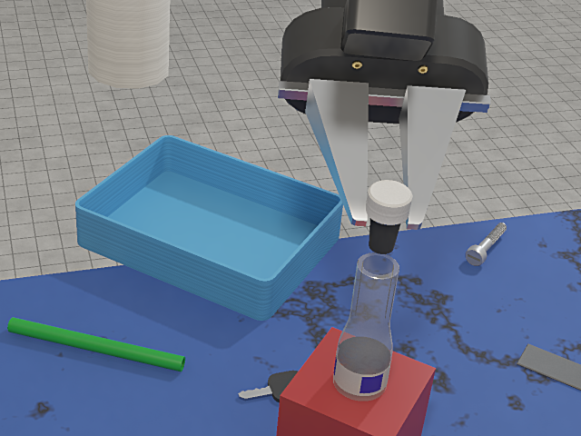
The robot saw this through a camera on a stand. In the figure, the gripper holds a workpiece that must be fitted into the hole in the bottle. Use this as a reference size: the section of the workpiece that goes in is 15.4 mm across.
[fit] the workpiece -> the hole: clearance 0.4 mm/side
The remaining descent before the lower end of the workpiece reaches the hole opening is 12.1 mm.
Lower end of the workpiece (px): [381, 246]
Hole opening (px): [378, 265]
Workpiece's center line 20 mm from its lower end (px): [386, 215]
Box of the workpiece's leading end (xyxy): [368, 238, 393, 254]
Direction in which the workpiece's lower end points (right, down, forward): [-0.08, 0.78, 0.62]
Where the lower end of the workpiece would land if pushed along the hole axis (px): [378, 265]
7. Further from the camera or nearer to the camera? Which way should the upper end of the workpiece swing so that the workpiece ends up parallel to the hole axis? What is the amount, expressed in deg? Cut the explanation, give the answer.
3.0° further
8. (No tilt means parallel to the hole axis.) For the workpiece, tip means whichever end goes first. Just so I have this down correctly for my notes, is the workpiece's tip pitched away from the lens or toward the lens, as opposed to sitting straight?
Away
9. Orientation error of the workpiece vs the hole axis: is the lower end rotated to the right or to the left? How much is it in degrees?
0.6° left
